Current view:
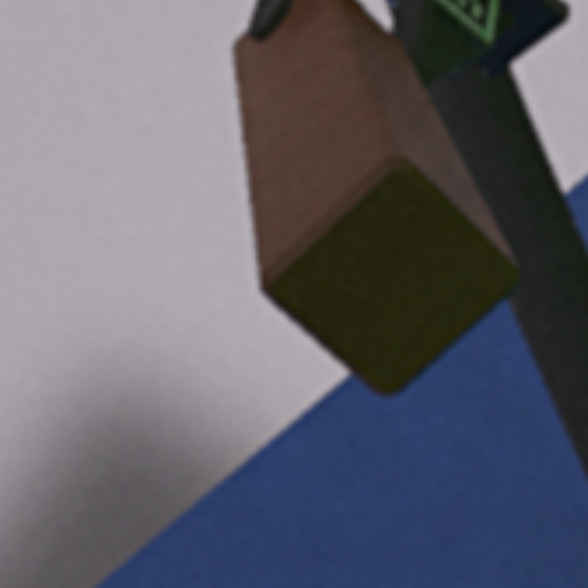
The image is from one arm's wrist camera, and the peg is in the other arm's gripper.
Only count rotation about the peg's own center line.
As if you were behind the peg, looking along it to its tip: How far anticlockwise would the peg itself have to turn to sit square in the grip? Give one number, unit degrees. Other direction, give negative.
-6
